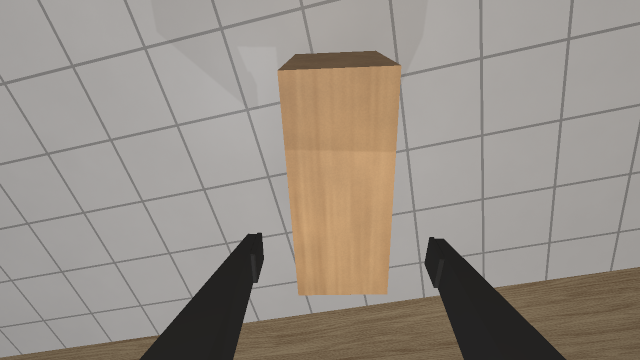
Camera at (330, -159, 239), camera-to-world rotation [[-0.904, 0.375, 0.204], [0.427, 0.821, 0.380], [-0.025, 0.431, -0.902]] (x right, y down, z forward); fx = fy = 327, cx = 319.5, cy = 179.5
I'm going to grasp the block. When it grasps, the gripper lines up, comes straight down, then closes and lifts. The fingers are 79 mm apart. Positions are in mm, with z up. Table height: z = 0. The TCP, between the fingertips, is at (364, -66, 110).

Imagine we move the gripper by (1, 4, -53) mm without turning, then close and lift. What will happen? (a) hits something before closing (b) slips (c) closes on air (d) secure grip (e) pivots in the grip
d

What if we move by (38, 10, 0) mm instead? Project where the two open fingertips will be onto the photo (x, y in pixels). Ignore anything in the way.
(210, 284) and (361, 289)

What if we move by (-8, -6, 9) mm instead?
(267, 243) and (444, 247)
